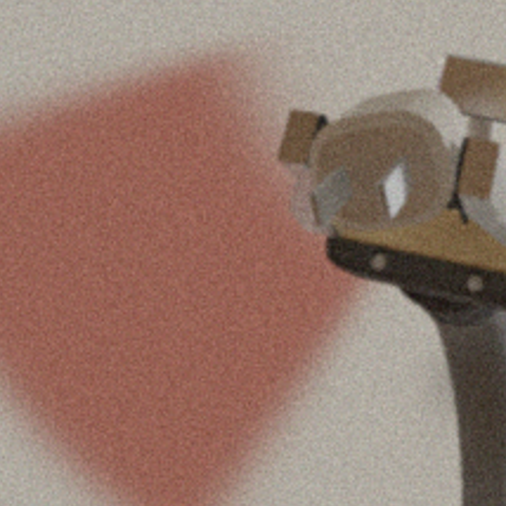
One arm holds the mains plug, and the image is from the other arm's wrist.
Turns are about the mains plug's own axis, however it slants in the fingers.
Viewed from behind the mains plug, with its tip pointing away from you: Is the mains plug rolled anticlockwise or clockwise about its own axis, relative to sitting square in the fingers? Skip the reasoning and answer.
Clockwise

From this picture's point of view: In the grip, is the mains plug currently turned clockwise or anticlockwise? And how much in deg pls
18° anticlockwise

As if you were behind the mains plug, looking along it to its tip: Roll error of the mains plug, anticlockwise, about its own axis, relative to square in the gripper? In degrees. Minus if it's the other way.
-18

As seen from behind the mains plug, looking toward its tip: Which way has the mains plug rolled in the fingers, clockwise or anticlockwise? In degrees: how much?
18° clockwise
